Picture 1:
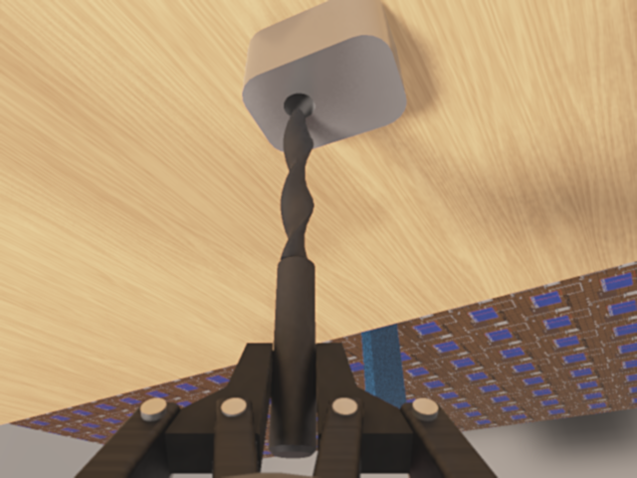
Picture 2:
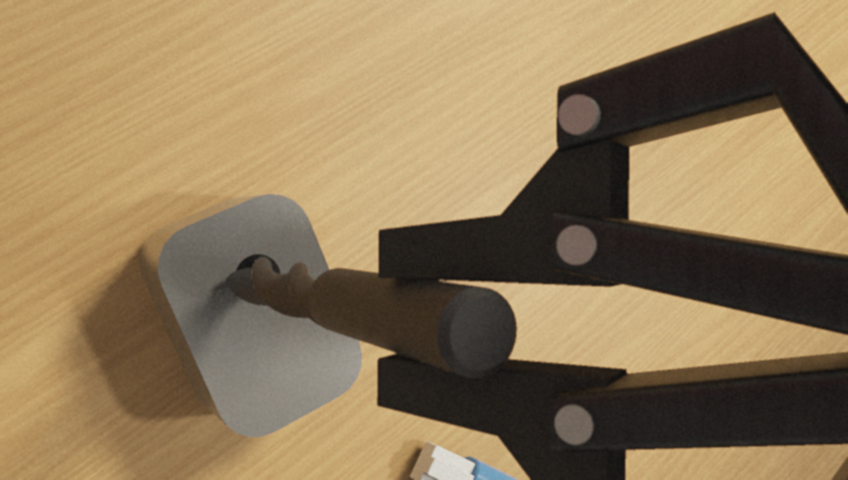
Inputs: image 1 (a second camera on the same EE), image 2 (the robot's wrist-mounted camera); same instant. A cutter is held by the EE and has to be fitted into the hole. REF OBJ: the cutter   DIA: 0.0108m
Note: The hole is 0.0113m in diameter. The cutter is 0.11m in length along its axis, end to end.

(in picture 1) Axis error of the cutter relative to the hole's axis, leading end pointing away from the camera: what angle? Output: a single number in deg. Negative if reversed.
-0.9

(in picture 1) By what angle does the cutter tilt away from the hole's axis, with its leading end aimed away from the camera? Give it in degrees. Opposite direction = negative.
-0.9

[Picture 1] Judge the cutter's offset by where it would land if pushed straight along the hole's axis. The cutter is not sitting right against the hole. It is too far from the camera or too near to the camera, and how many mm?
Too far from the camera, by 3.3 mm.

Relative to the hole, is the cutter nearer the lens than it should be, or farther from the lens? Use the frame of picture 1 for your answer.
Farther

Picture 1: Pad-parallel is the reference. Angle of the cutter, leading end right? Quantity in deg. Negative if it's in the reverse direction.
0.0

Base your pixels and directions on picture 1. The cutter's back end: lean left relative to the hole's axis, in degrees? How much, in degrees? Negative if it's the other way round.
0.0
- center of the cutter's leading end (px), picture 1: (299, 120)
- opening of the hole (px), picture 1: (299, 106)
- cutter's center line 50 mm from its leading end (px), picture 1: (296, 233)
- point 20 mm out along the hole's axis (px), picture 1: (298, 144)
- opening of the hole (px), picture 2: (258, 277)
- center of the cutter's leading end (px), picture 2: (248, 278)
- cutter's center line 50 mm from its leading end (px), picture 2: (316, 294)
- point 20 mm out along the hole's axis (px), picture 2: (283, 282)
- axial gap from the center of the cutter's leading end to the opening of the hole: 3.5 mm
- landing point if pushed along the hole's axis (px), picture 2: (244, 277)
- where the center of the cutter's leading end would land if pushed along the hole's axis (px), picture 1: (299, 113)

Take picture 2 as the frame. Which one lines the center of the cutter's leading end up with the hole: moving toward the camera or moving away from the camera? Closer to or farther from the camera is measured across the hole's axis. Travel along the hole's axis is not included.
away

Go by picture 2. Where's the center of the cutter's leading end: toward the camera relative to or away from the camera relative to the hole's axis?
toward
